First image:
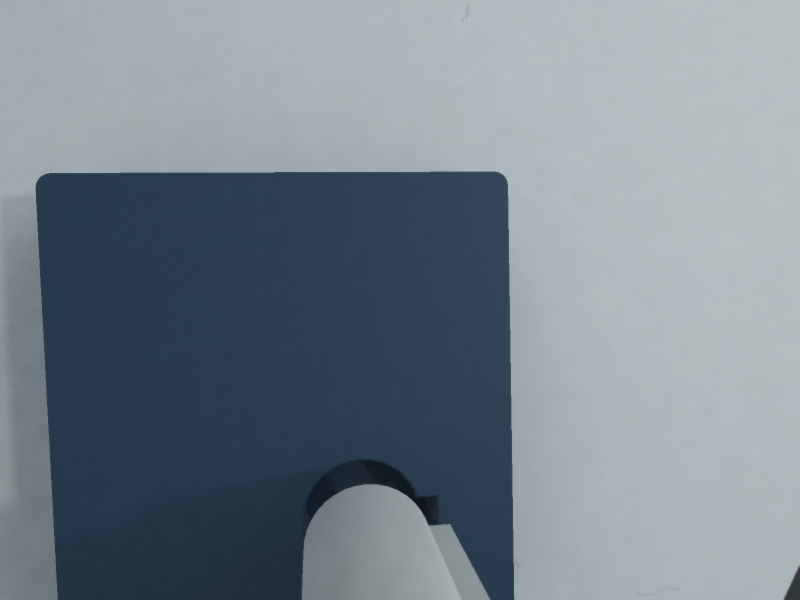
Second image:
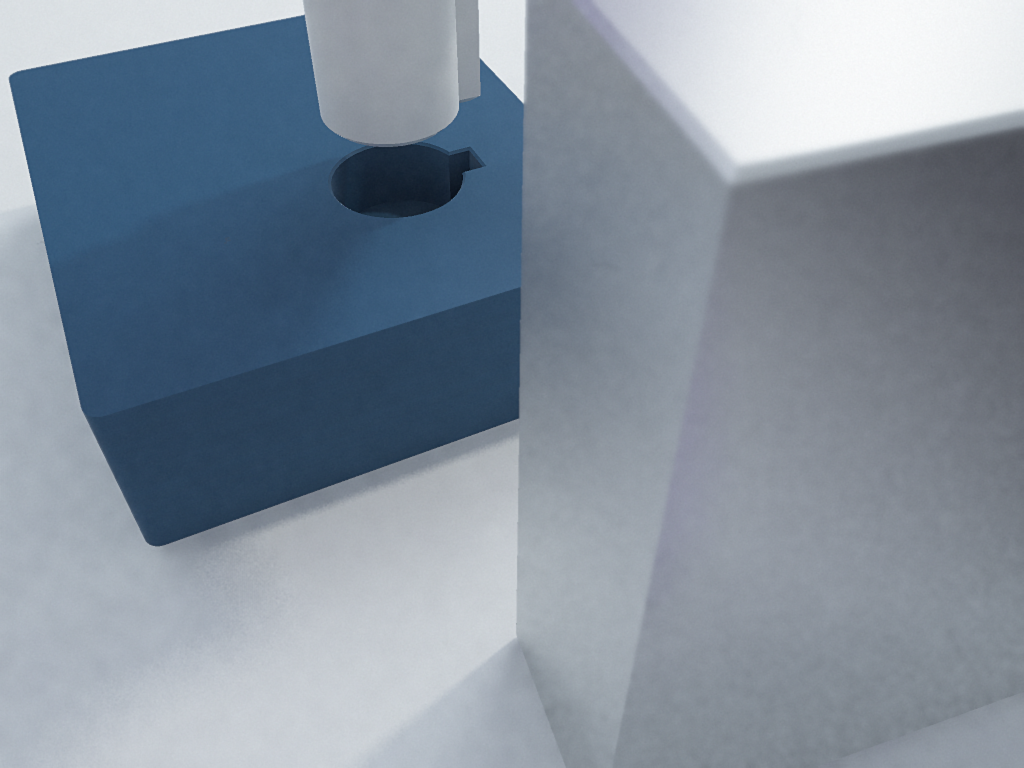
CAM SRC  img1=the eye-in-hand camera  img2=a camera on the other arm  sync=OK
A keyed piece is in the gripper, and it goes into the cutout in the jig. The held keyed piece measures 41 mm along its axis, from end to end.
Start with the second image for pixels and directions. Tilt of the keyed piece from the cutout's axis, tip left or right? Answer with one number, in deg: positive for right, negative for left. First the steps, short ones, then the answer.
Tip at (390, 113)
10 mm back along its center line: (384, 51)
If it were straight, that would be at (384, 51)
The difference has a component of 0.1 px right
At about 6.93 px/mm, that's 0.1 / 6.93 = 0.0 mm
Its tail end leans asin(0.0 / 10) = 0° that way
So: 0

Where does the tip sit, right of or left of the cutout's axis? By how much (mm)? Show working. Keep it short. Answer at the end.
Tip at (390, 113), cutout at (397, 177)
Gap along the axis ≈ 11.3 mm
Pushed straight in, it lands at (396, 176)
Its miss has a component of 0.1 px left
Scale that way ≈ 6.23 px/mm
Offset = 0.1 / 6.23 = 0.0 mm
So: 0.0 mm

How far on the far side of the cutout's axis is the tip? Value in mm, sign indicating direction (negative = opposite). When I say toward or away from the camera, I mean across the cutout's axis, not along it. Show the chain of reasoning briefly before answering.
The second image: tip at (390, 113), cutout at (397, 177)
The first image: tip at (367, 543), cutout at (362, 517)
Let g be the gap along the axis, d the offset away from the second image's camera, and s the offset to the right in the second image
s ≈ 0.0 mm
In the second image it looks 9.5 mm out along the axis: 0.84 g + 0.55 d = 9.5
In the first image it looks 4.2 mm out along the axis: 0.38 g - 0.83 d + 0.42 s = 4.2
Solving: g = 11.3 mm, d = 0.1 mm
So: 0.1
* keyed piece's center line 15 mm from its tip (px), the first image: (376, 589)
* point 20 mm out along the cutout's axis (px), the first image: (371, 568)
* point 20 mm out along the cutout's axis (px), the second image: (385, 60)
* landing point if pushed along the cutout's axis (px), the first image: (362, 517)

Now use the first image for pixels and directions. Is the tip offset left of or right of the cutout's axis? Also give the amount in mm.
0.0 mm
